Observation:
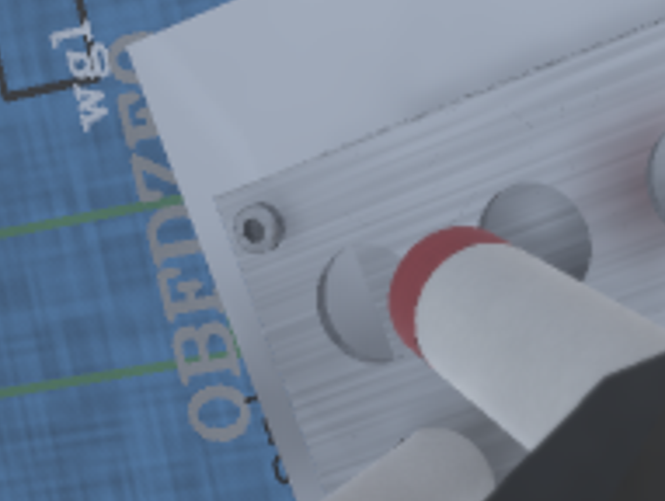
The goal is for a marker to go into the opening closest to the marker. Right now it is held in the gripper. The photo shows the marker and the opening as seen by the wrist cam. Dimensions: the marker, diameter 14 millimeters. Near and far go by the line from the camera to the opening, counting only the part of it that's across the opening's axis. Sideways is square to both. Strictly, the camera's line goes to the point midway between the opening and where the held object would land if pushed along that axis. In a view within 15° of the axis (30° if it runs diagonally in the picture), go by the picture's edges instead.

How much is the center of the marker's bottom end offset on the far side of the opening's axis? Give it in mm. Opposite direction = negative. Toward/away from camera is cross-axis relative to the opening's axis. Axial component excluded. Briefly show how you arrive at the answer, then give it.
Leading end at [453, 291], opening at [533, 244]
Gap along the axis ≈ 20.7 mm
Pushed straight in, it lands at [544, 236]
Its miss has a component of 13.0 px closer to the camera
Scale that way ≈ 7.7 px/mm
Offset = 13.0 / 7.7 = 1.7 mm
Final answer: -1.7
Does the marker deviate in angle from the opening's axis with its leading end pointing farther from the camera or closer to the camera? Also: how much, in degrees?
Farther, 42°
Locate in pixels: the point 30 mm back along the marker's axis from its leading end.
[543, 354]
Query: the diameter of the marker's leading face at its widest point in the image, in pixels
121 px
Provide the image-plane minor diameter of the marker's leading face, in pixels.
107 px
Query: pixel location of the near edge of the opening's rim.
[581, 214]
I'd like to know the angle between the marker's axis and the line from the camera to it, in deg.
19°
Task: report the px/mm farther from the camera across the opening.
7.7
